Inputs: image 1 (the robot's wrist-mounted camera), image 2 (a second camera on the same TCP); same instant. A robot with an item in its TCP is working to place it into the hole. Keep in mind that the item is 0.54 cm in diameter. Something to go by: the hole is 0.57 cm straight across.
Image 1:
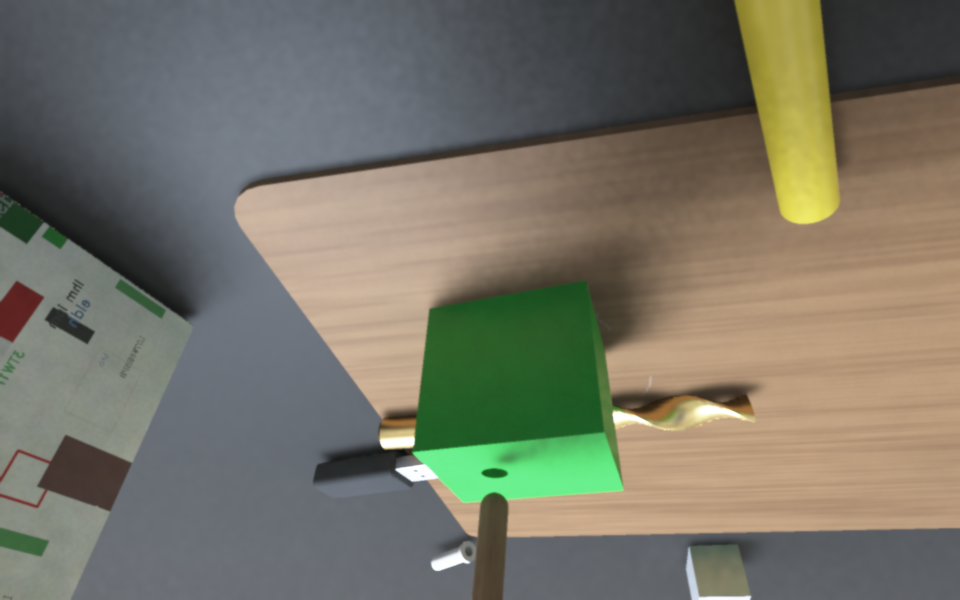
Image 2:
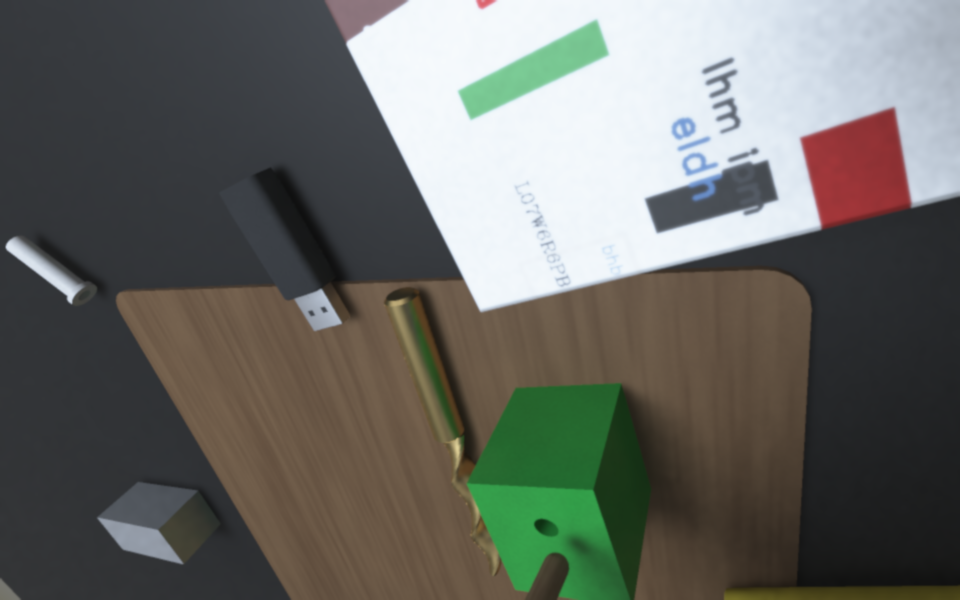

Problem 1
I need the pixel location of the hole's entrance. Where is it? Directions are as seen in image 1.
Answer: x=494, y=473
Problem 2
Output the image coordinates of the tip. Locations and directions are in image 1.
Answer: x=495, y=492
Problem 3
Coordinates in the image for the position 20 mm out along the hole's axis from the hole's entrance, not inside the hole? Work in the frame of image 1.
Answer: x=492, y=581
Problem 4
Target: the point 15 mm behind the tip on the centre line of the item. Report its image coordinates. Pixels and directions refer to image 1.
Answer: x=488, y=580
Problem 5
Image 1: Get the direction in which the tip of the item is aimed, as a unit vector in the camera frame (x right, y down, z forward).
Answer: [0.10, -0.84, 0.53]
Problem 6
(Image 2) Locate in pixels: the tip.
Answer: x=560, y=556
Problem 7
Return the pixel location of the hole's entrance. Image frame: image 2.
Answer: x=546, y=527
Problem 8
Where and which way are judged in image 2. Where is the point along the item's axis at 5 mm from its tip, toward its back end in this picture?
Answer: x=551, y=575
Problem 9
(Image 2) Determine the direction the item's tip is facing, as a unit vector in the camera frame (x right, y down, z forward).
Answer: [0.47, -0.41, 0.78]
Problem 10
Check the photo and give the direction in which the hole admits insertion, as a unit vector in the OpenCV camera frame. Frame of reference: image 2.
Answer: [0.37, -0.49, 0.79]
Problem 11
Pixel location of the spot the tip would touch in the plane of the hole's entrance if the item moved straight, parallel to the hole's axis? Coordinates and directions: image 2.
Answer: x=567, y=534
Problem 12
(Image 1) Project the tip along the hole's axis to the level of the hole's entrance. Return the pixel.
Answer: x=495, y=464
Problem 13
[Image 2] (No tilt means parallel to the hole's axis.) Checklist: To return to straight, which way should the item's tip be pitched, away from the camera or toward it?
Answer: The tip should be pitched 3° toward the camera.
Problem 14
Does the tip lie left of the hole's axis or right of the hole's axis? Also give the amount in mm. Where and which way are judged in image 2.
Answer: right, 5 mm
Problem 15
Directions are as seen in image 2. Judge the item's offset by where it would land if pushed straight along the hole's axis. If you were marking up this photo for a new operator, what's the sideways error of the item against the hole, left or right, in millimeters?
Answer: Right, 5 mm
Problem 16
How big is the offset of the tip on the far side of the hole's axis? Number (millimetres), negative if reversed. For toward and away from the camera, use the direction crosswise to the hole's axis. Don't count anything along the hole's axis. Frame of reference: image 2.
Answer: -1
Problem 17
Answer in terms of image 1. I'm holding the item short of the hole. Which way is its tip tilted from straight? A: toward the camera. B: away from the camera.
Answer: A
